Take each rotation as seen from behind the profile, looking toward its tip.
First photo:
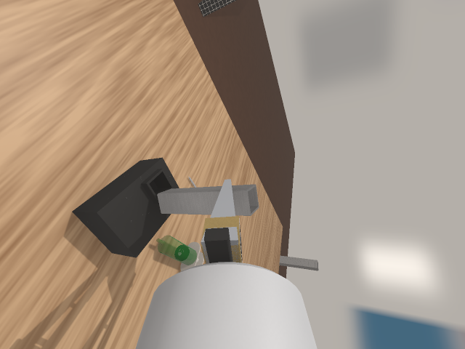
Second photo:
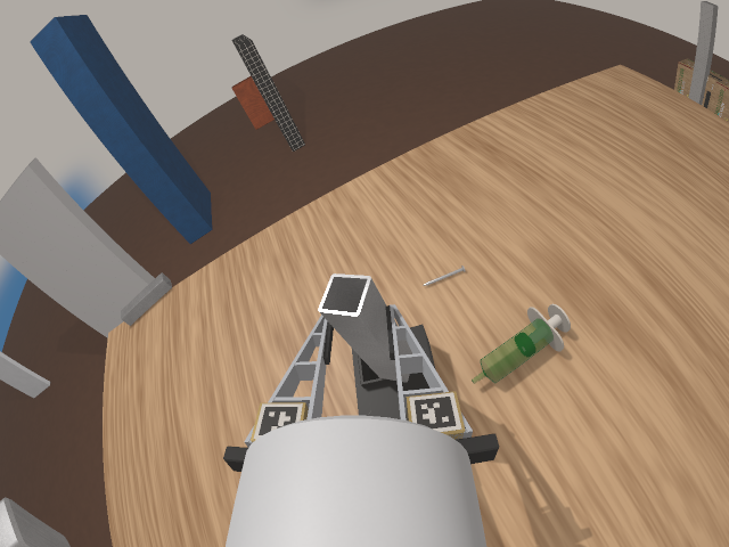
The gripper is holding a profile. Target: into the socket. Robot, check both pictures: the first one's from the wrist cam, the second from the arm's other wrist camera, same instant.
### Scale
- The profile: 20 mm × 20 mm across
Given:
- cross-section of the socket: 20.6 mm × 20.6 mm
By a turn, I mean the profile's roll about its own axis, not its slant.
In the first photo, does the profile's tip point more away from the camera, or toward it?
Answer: Away
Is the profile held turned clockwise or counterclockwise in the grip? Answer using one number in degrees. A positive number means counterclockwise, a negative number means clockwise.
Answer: -20
